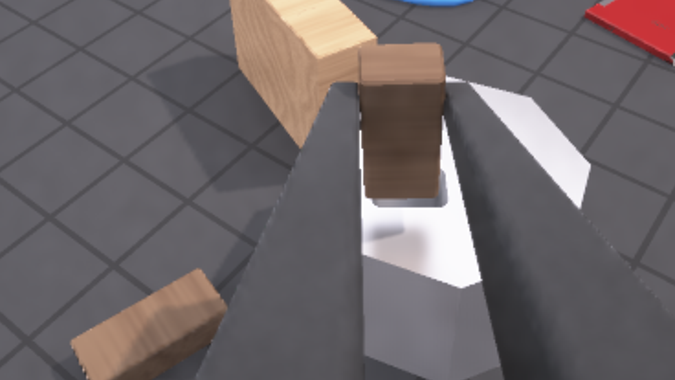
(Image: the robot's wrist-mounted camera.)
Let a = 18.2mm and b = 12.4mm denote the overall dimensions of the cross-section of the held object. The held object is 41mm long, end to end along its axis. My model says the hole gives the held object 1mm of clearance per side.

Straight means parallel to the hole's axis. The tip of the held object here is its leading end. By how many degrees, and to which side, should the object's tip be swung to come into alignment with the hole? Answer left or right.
2 degrees, left

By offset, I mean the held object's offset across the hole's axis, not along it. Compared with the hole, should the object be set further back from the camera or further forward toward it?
Further back

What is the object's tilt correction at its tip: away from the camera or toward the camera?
The tip needs 4° toward the camera.

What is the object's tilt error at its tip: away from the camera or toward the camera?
The tip is off by 4° away from the camera.

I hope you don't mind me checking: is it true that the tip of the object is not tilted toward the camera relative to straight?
Yes

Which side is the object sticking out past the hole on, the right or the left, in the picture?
left

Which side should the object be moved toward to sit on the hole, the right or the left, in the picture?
right
